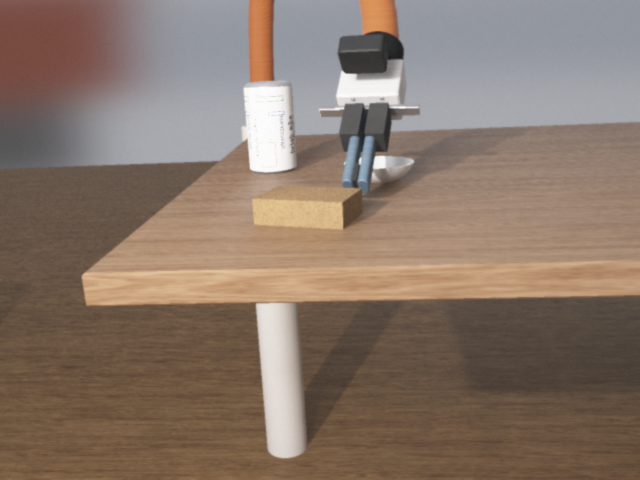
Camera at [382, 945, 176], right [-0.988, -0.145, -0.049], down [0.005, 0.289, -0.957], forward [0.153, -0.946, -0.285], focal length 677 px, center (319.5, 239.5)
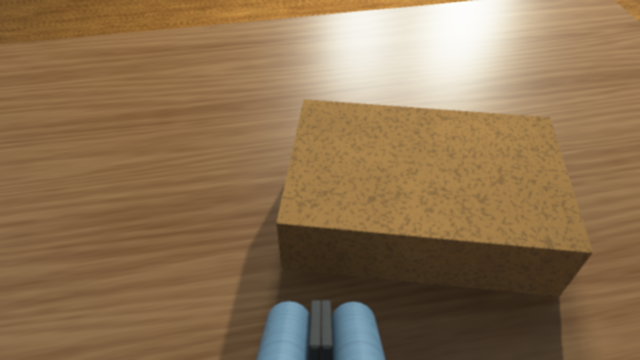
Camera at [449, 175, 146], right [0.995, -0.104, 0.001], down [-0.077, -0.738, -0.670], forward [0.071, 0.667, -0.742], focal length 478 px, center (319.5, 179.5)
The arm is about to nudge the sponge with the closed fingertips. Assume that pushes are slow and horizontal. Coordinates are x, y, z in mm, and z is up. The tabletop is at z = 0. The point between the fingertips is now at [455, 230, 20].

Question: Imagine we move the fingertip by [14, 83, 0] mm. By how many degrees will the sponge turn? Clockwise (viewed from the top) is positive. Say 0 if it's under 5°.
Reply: 45

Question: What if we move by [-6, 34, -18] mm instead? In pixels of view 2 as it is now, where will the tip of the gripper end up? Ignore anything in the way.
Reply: [293, 269]
